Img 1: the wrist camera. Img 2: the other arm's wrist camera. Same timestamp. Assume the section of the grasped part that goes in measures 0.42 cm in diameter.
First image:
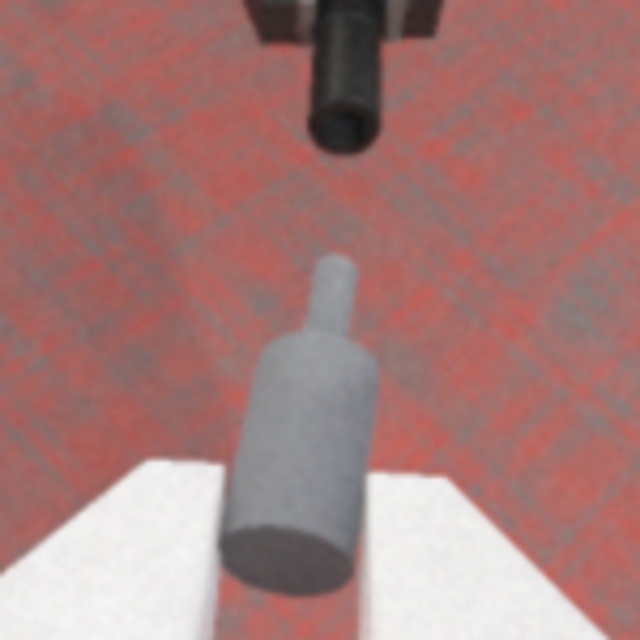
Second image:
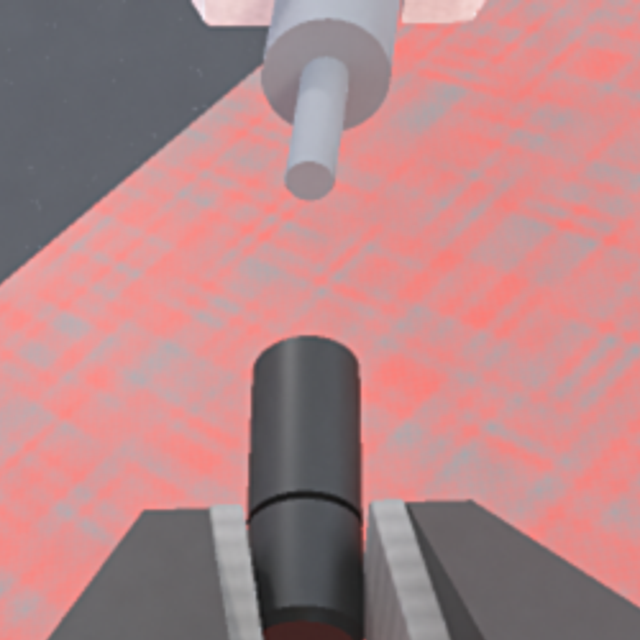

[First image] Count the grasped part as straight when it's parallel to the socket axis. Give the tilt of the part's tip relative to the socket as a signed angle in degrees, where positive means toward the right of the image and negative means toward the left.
+5.6°

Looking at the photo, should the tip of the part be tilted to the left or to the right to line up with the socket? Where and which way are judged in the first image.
To the left.
